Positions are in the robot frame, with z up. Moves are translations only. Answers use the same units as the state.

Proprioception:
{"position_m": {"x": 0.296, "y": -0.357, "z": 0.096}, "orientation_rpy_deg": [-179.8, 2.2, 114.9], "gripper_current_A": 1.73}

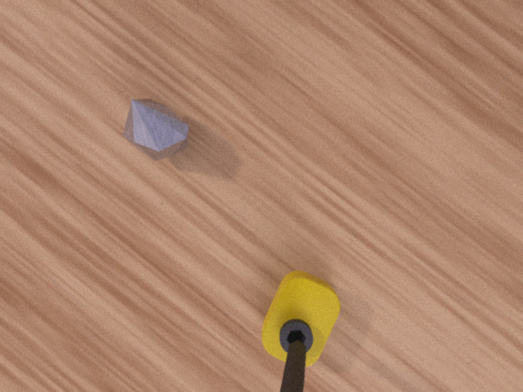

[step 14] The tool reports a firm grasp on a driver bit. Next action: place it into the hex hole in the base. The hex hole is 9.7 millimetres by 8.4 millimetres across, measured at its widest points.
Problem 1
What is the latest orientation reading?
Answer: [-179.8, 2.2, 114.9]
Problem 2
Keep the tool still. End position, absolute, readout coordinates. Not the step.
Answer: {"x": 0.296, "y": -0.357, "z": 0.096}
